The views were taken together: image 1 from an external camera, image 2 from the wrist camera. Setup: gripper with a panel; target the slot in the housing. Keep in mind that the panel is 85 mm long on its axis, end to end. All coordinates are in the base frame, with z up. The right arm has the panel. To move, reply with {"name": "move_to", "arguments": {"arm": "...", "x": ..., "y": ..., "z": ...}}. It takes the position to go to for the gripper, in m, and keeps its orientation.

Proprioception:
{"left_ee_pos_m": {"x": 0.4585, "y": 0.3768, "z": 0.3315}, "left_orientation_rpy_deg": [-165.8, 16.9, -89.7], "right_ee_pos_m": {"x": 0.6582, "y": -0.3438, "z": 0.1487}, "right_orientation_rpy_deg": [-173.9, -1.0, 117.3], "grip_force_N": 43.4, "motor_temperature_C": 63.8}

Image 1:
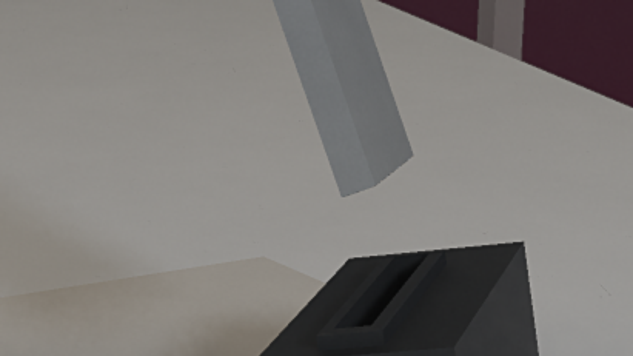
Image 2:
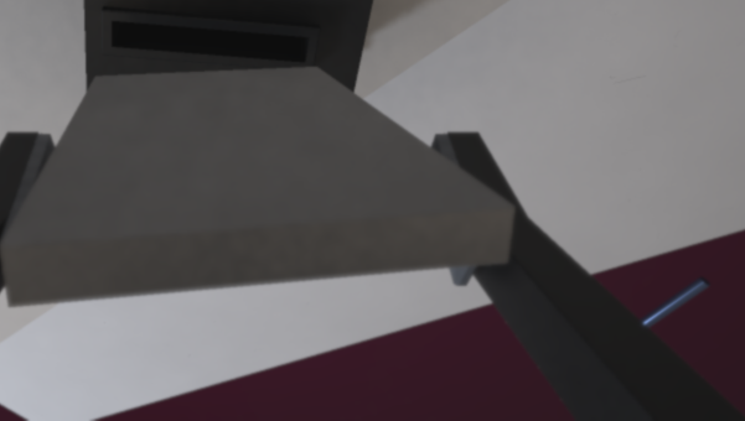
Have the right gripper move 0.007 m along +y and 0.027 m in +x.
{"name": "move_to", "arguments": {"arm": "right", "x": 0.6852, "y": -0.3368, "z": 0.1487}}
